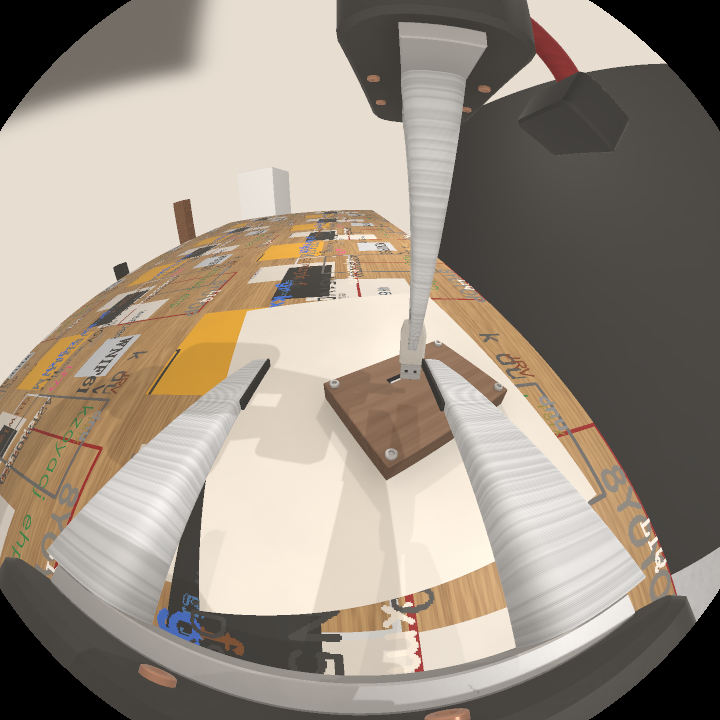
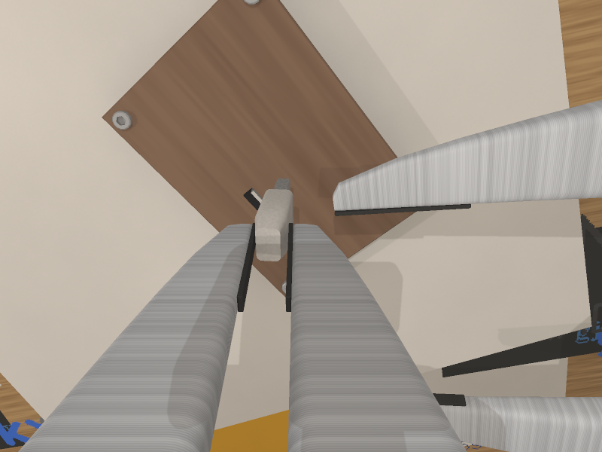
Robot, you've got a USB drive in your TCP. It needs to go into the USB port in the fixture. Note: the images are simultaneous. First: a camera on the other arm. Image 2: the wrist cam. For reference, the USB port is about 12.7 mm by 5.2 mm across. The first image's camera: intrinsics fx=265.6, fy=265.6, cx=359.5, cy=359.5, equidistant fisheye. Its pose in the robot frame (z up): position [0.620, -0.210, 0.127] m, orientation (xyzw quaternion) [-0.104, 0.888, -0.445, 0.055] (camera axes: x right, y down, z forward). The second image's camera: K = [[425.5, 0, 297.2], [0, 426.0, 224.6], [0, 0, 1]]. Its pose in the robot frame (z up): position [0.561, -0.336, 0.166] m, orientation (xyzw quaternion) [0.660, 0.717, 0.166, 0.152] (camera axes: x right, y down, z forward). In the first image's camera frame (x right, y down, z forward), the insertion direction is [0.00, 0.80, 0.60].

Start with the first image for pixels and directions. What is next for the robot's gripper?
Swing the USB drive's back end 2° right and 5° toward the camera, pivoting on its tip. Turn it 40° counterclockwise, as seen from its back end. Move the USB drive 8.7 mm left and 10.0 mm away from the camera. Then guide it straight in.

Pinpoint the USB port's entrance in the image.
(395, 378)

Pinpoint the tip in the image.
(409, 377)

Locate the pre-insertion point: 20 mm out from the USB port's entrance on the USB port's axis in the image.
(398, 354)

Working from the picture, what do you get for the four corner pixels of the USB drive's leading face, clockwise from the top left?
(400, 374), (419, 375), (419, 380), (399, 378)

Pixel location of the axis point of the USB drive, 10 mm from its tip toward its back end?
(411, 363)

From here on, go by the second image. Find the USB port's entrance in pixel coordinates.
(258, 202)

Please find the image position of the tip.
(283, 193)

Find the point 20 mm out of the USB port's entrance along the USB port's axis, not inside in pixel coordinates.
(253, 225)

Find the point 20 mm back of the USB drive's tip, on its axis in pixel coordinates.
(276, 218)

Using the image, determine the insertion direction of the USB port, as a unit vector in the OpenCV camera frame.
[0.00, -0.44, 0.90]

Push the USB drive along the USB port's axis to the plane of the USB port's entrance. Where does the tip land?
(284, 183)

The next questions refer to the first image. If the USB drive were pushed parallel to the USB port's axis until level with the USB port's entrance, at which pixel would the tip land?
(407, 390)

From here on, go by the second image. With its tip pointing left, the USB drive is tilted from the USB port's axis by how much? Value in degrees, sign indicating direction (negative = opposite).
-5

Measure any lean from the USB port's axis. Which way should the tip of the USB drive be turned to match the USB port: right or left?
Left

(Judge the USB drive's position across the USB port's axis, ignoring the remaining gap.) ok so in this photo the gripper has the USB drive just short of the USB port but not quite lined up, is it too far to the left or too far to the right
too far to the right
